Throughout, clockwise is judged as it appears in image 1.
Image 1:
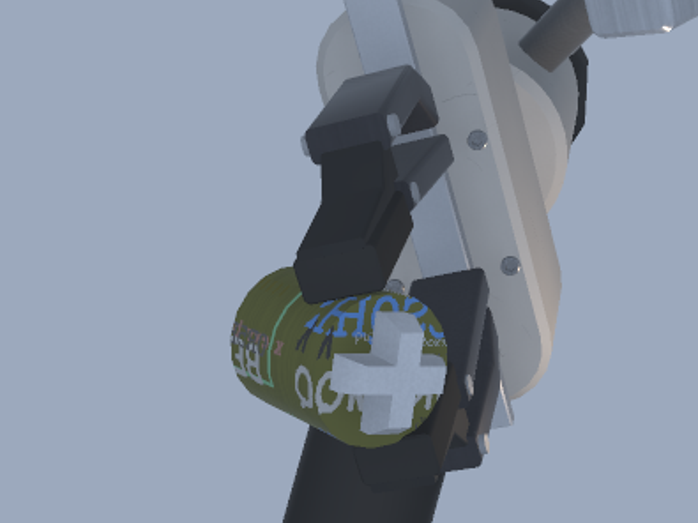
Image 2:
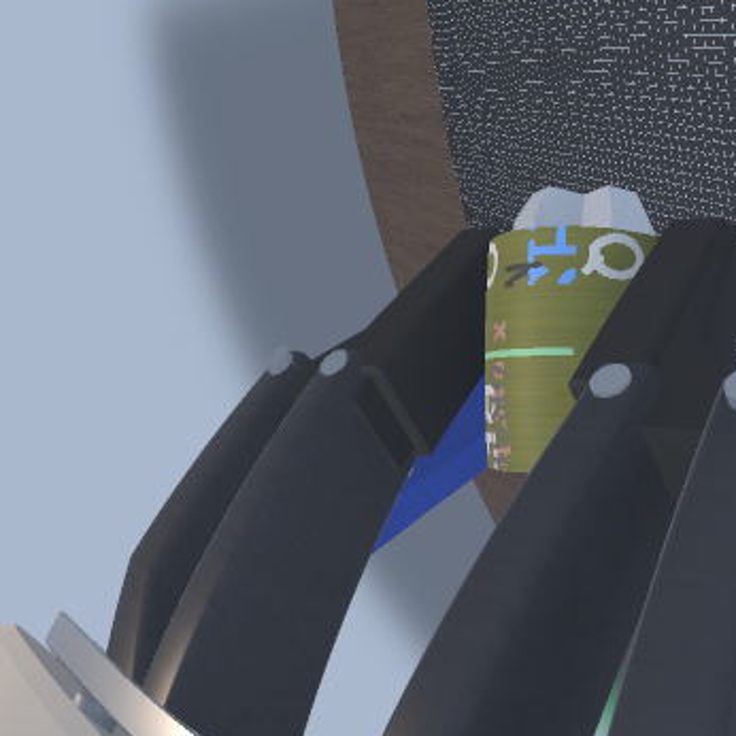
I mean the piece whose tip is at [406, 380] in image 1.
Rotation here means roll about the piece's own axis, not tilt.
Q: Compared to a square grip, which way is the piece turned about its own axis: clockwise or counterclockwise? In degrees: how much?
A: clockwise, 26 degrees

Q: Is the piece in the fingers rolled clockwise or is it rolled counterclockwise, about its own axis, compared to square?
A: clockwise
